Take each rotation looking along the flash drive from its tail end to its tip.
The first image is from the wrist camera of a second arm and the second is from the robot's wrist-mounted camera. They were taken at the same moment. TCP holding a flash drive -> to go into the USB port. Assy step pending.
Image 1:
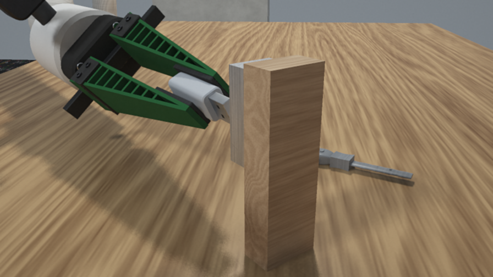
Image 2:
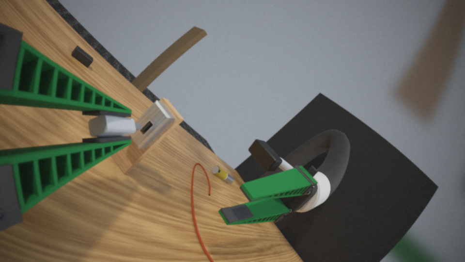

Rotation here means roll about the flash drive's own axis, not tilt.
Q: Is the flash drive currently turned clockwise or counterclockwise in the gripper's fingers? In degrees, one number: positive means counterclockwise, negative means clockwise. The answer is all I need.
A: 15

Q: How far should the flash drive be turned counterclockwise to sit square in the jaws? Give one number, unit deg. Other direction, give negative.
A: -15

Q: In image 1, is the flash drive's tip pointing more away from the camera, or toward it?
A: Toward

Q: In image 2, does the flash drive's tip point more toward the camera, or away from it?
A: Away
